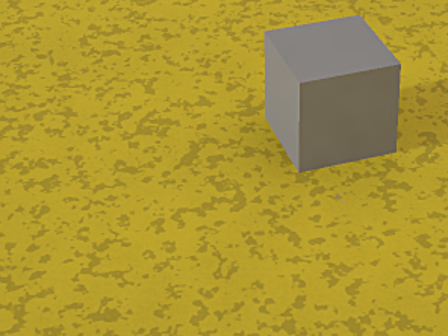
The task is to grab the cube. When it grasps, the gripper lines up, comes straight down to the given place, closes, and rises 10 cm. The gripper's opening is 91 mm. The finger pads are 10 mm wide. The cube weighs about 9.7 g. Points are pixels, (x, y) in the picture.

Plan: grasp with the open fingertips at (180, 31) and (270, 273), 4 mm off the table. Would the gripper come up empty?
Yes
